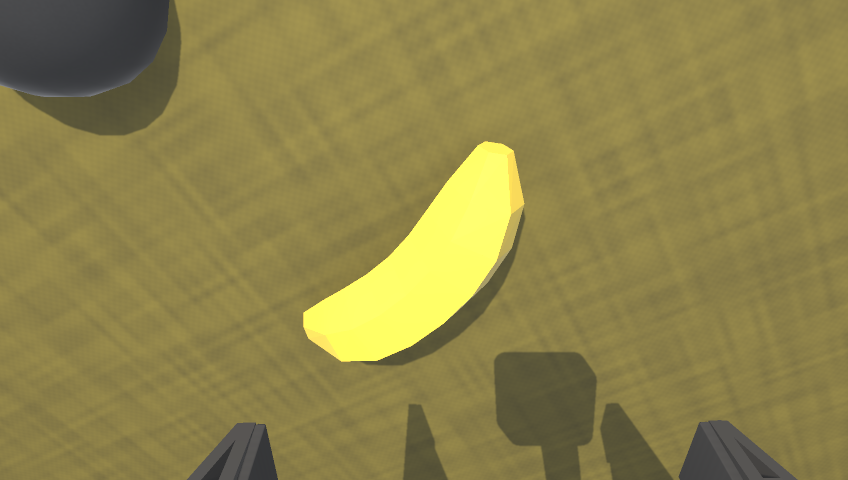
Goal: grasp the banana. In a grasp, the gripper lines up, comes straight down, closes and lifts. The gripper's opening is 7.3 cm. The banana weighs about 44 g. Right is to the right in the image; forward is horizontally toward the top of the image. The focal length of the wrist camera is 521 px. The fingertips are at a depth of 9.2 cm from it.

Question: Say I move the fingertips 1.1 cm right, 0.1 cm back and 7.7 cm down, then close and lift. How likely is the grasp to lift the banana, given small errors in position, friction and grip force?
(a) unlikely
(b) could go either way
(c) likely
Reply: b

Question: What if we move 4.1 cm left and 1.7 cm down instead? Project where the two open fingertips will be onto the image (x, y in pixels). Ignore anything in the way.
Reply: [91, 380] and [449, 378]

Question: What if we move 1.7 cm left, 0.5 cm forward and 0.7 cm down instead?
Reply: [187, 401] and [585, 398]

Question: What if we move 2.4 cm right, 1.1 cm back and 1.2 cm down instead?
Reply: [413, 433] and [765, 431]

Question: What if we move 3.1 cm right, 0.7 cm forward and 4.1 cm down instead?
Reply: [441, 286] and [749, 285]
